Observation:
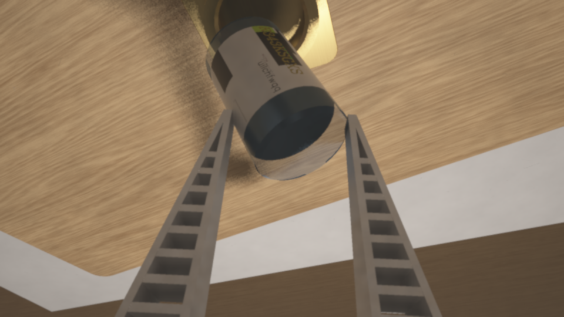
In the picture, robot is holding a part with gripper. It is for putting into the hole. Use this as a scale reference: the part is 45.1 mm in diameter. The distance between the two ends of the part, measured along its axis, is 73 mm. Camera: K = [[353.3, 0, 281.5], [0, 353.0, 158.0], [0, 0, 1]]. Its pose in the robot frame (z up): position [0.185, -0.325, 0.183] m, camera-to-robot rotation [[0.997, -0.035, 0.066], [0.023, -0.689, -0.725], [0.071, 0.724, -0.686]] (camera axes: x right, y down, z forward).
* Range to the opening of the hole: 21.3 cm
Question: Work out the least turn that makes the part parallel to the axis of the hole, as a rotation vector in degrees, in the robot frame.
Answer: [-5, -20, 0]
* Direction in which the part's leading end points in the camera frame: [-0.41, -0.73, 0.55]
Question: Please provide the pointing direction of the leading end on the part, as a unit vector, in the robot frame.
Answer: [-0.35, 0.09, -0.93]
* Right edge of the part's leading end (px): (279, 45)
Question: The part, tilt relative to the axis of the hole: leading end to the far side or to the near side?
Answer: Near side
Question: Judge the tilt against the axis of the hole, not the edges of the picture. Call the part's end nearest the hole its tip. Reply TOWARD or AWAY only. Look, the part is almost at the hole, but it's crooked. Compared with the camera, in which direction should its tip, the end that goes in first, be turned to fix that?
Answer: AWAY
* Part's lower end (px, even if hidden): (245, 54)
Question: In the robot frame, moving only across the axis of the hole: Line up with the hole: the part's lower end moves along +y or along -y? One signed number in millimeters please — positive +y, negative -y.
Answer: 8
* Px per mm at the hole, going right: 1.8
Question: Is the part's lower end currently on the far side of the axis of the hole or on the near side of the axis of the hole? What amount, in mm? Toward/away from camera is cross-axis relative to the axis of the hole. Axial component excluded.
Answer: Far side, 8 mm
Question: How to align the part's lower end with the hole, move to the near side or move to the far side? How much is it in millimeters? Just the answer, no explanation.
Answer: Near side, 8 mm
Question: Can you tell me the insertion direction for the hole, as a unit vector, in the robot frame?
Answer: [0.00, 0.00, -1.00]
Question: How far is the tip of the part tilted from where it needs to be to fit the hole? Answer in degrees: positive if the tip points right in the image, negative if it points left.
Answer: -20°
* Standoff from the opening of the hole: 17 mm
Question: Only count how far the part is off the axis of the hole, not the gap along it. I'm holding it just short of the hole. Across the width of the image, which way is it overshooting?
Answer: To the left.
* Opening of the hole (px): (262, 25)
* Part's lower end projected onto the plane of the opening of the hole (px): (245, 39)
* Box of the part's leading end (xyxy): [208, 18, 279, 84]
